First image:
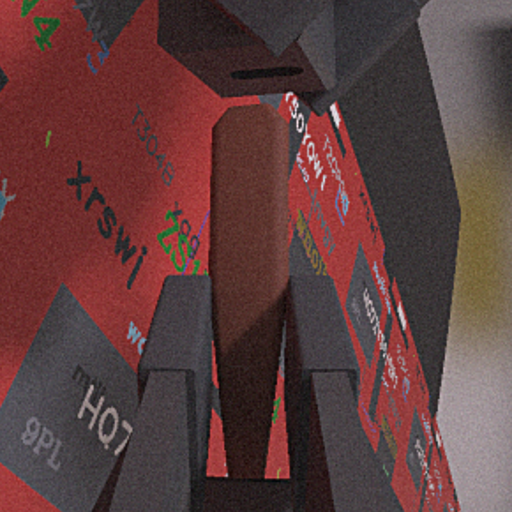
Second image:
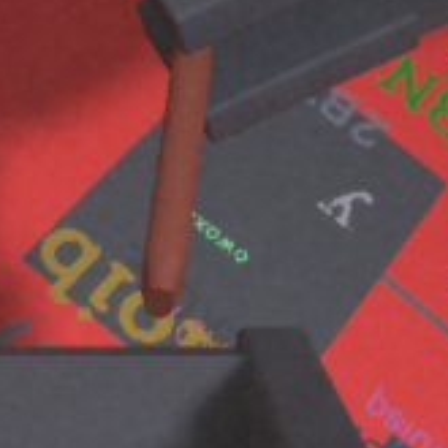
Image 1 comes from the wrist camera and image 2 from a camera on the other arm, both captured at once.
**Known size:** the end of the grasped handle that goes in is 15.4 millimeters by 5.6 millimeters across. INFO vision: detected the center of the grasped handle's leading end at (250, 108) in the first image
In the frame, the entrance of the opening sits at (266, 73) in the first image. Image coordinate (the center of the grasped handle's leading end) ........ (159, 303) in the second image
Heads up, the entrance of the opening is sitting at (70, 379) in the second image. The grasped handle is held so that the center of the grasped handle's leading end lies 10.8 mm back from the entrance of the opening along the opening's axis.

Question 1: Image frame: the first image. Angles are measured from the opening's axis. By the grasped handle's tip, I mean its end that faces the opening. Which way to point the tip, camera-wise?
Toward the camera.
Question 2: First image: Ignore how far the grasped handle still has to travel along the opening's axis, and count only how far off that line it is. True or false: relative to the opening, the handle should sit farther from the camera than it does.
True
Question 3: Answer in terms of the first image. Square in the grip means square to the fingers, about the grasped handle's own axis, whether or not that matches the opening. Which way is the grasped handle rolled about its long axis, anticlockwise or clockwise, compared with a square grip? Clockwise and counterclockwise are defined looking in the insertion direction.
anticlockwise
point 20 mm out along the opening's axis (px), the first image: (267, 163)
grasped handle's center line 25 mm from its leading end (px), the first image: (248, 229)
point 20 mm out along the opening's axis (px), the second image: (71, 237)
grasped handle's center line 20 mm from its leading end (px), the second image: (177, 171)
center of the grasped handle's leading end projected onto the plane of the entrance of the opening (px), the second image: (161, 381)
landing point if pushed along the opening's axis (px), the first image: (249, 57)
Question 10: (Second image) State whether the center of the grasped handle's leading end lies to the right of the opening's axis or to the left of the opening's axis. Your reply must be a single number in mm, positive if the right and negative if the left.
+11.4
